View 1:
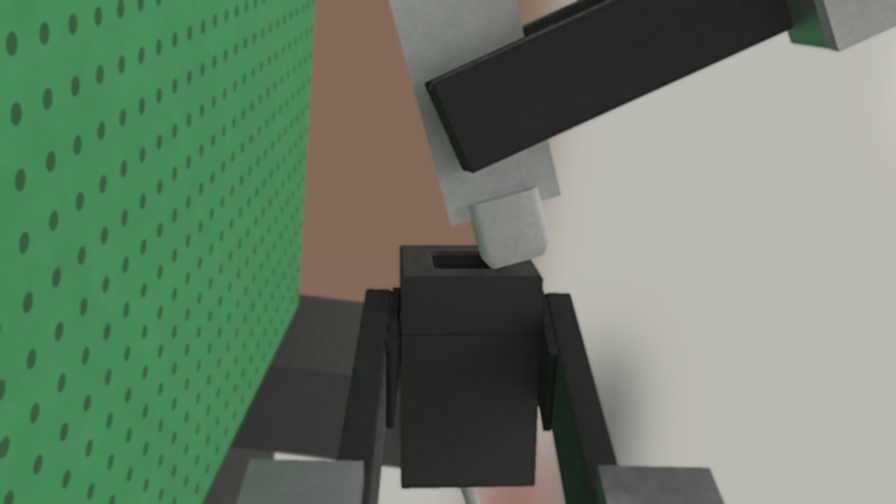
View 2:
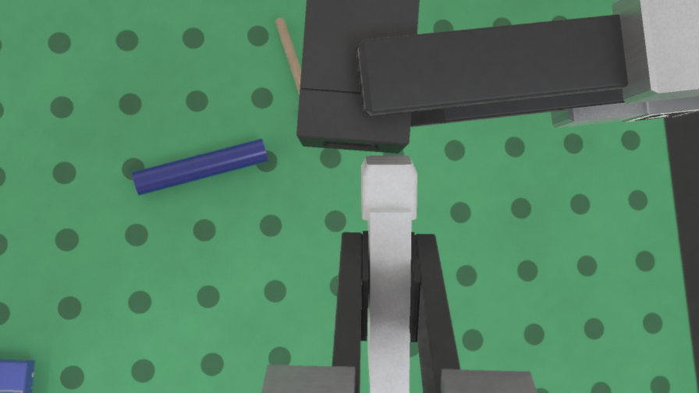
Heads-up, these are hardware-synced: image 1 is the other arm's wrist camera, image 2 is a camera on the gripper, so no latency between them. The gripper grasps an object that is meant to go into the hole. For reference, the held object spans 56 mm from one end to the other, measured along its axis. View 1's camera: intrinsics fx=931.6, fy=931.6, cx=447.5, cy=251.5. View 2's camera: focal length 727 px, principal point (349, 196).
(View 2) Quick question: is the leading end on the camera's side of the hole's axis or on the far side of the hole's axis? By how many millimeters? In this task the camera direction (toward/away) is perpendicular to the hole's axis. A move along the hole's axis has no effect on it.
8.0 mm to the camera's side
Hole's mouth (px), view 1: (466, 259)
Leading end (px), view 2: (388, 160)
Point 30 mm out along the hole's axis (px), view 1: (469, 106)
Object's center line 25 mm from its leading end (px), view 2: (388, 259)
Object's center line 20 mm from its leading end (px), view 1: (489, 152)
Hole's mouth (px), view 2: (351, 145)
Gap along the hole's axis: 3.5 mm
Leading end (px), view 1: (515, 253)
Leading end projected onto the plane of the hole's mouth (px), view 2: (389, 145)
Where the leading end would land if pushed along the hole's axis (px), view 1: (514, 270)
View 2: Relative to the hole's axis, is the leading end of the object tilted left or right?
Left
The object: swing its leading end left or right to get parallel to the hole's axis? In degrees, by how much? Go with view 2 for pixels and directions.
4° right
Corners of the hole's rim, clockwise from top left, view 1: (431, 251), (496, 251), (504, 267), (434, 268)
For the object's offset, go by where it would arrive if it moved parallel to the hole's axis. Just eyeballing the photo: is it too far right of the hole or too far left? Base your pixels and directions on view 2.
It's too far right.
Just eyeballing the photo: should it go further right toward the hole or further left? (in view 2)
It should go further left.
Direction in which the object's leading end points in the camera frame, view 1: [0.26, 0.91, 0.32]
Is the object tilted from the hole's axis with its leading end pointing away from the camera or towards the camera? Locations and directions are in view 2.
Towards
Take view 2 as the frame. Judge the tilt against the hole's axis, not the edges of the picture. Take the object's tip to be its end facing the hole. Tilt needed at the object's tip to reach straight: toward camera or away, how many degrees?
Away, 16°
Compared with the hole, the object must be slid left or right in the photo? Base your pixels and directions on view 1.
Left
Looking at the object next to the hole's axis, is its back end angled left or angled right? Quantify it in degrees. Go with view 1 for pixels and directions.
15° left
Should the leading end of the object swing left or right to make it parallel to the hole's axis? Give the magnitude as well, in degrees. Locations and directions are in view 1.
15° left
